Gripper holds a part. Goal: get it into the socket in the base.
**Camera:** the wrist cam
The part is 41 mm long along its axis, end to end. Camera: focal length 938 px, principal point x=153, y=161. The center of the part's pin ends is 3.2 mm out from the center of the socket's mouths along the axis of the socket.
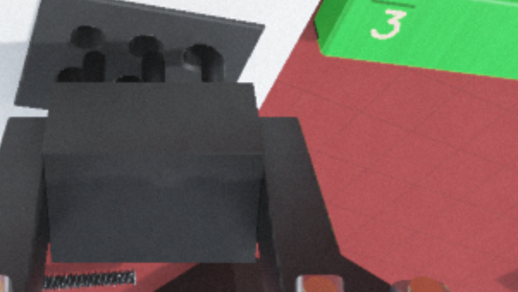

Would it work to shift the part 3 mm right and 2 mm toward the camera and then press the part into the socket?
Not yet. That move goes the wrong way. Tilt the part's tail end 3° right and 15° away from the camera, pivoting on its leading end. Twist it 16° clockwise, as seen from its tail end. Move the part 3 mm left and 2 mm toward the camera. Then guide it straight in.
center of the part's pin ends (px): x=153, y=85
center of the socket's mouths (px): x=135, y=69
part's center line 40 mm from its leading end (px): x=153, y=207
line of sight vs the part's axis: 32°
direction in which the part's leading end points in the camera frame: [0.00, -0.60, 0.80]
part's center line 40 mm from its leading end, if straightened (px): x=170, y=245
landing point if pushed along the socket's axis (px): x=151, y=74
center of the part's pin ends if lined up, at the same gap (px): x=136, y=80
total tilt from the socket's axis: 15°
